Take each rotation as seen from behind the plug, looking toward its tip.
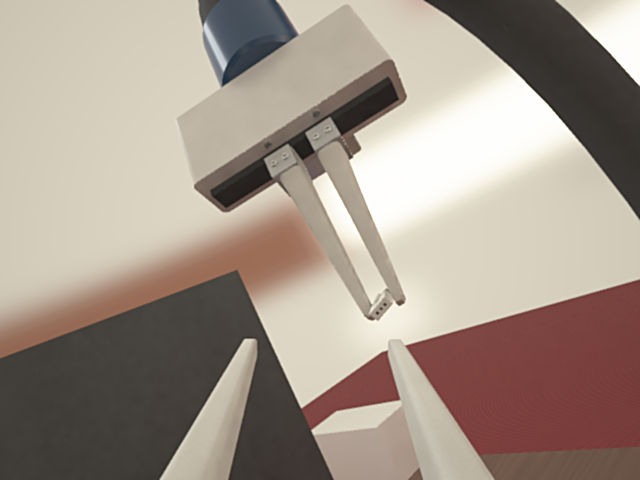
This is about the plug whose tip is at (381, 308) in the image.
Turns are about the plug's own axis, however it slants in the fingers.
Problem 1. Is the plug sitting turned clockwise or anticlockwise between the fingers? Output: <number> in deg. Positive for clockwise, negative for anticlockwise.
20
